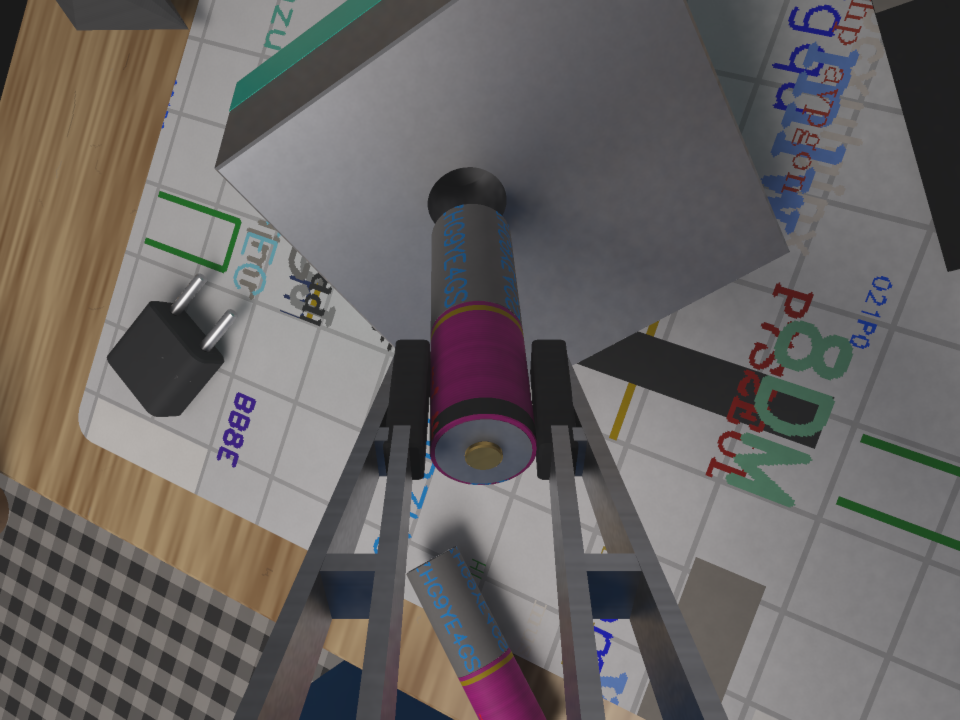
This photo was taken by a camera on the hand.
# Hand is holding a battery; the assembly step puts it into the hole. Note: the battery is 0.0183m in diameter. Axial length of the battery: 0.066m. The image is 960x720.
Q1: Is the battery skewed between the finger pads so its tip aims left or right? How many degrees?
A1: Left, 2°
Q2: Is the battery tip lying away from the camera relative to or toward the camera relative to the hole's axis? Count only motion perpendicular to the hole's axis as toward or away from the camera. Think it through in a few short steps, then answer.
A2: Tip at [471, 237], hole at [467, 203]
Gap along the axis ≈ 9.4 mm
Pushed straight in, it lands at [466, 215]
Its miss has a component of 12.2 px away from the camera
Scale that way ≈ 3.64 px/mm
Offset = 12.2 / 3.64 = 3.4 mm
Answer: Away
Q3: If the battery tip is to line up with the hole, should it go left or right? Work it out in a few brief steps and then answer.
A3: Tip at [471, 237], hole at [467, 203]
Gap along the axis ≈ 9.4 mm
Pushed straight in, it lands at [466, 215]
Its miss has a component of 3.0 px left
Scale that way ≈ 4.2 px/mm
Offset = 3.0 / 4.2 = 0.7 mm
Answer: Right
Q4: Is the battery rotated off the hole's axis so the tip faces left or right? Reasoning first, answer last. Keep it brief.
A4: Tip at [471, 237]
50 mm back along its center line: [480, 390]
If it were straight, that would be at [501, 388]
The difference has a component of 21.6 px left
At about 5.46 px/mm, that's 21.6 / 5.46 = 4.0 mm
Its back end leans asin(4.0 / 50) = 5° that way, so its tip points right
Answer: Right
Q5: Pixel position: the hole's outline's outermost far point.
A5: [473, 235]
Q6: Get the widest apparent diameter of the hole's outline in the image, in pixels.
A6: 79 px
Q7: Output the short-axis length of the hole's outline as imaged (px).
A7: 69 px
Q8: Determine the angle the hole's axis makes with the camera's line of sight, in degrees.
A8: 31°
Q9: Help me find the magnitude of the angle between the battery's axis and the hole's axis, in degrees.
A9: 5°
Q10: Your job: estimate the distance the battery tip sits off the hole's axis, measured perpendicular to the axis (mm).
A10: 3.4 mm
